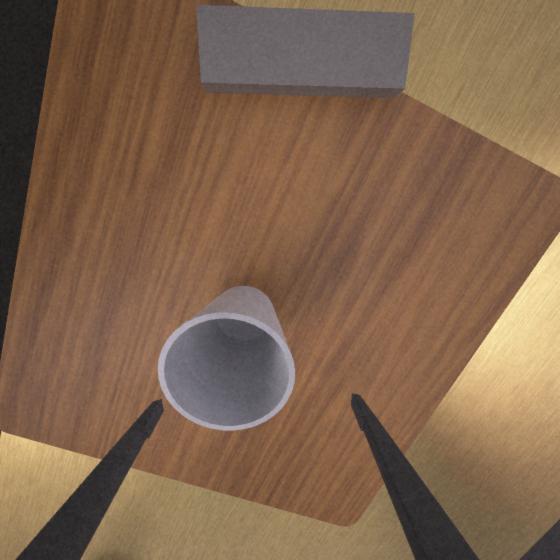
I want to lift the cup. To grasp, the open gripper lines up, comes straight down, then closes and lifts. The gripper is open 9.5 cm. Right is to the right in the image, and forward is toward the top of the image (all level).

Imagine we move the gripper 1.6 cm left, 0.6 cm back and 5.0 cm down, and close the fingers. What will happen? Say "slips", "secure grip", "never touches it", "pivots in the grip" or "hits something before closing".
secure grip

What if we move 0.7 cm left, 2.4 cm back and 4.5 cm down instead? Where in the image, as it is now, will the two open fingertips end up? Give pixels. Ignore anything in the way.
[184, 385] and [320, 381]

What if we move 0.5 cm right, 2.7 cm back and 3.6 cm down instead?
[198, 398] and [339, 394]

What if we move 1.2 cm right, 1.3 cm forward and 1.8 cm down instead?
[195, 360] and [364, 356]

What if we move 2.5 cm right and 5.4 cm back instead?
[219, 483] and [387, 477]

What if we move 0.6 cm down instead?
[167, 397] and [348, 391]

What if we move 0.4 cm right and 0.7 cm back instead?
[172, 415] and [357, 409]

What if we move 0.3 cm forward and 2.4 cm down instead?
[179, 369] and [339, 365]

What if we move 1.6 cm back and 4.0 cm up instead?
[122, 522] and [379, 511]
